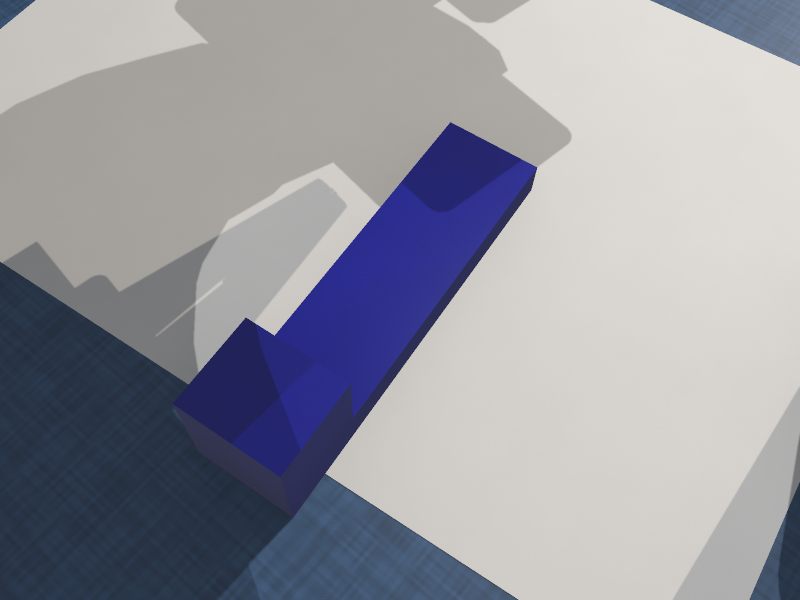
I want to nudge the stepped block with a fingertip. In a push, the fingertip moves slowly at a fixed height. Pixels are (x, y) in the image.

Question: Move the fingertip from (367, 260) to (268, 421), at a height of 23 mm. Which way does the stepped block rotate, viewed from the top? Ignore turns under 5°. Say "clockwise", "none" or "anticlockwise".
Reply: none
